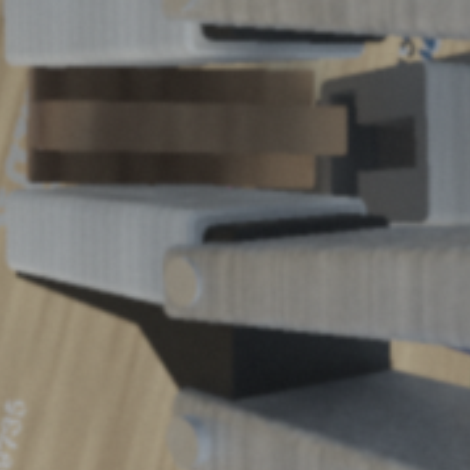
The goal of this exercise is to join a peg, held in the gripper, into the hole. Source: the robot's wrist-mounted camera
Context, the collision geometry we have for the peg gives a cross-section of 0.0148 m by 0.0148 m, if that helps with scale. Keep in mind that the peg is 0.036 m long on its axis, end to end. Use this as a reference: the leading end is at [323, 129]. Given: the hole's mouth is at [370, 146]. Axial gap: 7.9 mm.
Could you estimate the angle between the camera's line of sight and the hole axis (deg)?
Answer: 50°
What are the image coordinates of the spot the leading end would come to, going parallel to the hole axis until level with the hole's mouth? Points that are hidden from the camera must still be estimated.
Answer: [376, 133]
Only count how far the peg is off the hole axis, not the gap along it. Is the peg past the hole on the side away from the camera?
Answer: No
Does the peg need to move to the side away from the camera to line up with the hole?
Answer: Yes
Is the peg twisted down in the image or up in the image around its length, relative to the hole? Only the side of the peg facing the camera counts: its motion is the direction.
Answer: down
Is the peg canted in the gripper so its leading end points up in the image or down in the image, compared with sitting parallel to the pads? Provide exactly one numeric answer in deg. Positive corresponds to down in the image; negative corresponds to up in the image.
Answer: 2
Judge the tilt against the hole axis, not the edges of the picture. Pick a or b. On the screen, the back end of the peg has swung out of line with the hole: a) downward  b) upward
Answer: a
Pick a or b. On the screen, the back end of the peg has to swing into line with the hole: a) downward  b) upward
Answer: b
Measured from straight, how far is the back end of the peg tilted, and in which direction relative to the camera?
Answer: 17°, away from the camera
